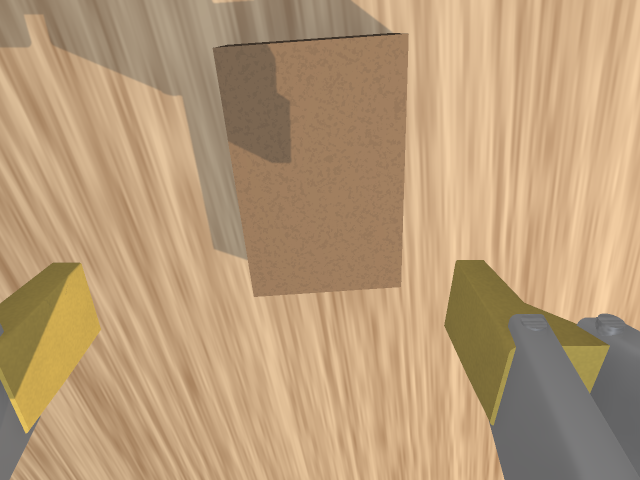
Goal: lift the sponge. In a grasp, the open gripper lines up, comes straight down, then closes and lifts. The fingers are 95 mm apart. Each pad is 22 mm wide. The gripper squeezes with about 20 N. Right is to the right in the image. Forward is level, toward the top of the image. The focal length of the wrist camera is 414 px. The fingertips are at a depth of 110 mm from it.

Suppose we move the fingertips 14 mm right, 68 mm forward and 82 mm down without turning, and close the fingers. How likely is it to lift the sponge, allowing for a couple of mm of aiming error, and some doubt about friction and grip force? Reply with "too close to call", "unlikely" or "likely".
too close to call

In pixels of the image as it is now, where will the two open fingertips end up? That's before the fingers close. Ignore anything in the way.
(187, 13) and (445, 15)
